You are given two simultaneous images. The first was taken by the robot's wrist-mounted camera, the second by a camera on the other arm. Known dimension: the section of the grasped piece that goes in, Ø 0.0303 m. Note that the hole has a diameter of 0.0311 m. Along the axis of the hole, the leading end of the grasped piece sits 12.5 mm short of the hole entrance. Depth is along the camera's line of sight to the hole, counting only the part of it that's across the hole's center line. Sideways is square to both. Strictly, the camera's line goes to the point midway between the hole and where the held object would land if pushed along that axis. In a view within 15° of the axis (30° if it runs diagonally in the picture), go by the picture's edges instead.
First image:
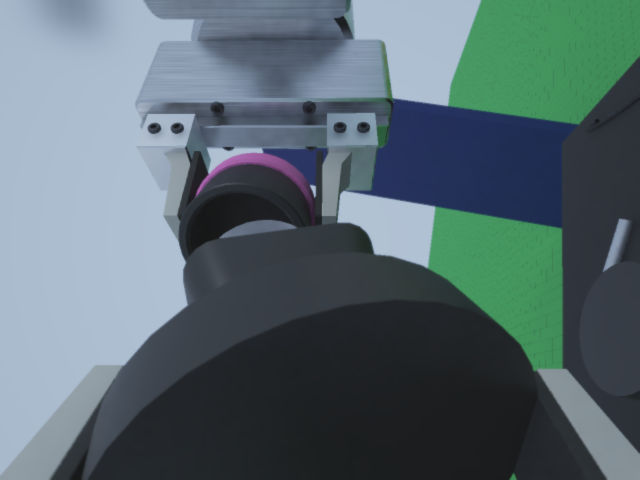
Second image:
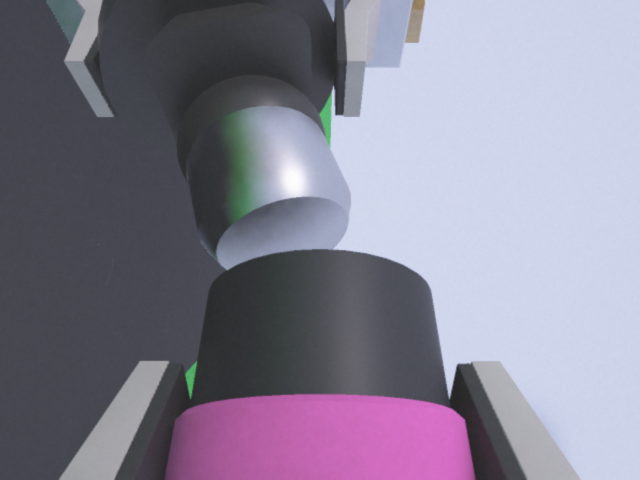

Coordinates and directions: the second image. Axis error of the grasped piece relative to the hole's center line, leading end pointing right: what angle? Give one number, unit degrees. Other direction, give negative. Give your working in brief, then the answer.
Leading end at [285, 241]
50 mm back along its center line: [231, 81]
If it were straight, that would be at [294, 76]
The difference has a component of 62.7 px left
At about 3.95 px/mm, that's 62.7 / 3.95 = 15.9 mm
Its back end leans asin(15.9 / 50) = 19° that way, so its leading end points right
So: 19
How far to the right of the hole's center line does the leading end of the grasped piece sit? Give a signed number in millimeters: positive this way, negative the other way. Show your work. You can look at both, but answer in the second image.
Leading end at [285, 241], hole at [320, 303]
Gap along the axis ≈ 12.5 mm
Pushed straight in, it lands at [281, 303]
Its miss has a component of 38.3 px left
Scale that way ≈ 5.82 px/mm
Offset = 38.3 / 5.82 = 6.6 mm
So: -6.6
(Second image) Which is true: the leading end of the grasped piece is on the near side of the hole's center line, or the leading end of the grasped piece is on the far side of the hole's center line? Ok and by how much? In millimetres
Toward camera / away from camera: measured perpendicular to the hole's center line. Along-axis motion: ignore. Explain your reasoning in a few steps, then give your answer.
The second image: leading end at [285, 241], hole at [320, 303]
The first image: leading end at [259, 268], hole at [243, 245]
Let g be the gap along the axis, d the offset away from the second image's camera, and s the offset to the right in the second image
s ≈ -6.6 mm
In the second image it looks 11.5 mm out along the axis: 0.92 g - 0.39 d - 0.02 s = 11.5
In the first image it looks 3.8 mm out along the axis: 0.49 g + 0.77 d + 0.41 s = 3.8
Solving: g = 12.6 mm, d = 0.5 mm
So: 0.5 mm to the far side
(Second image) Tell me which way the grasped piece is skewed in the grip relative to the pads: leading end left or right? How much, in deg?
18 degrees right
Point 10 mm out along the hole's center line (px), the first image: [236, 263]
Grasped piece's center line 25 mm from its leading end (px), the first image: [280, 327]
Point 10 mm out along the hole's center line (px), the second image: [320, 252]
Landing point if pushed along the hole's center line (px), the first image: [266, 245]
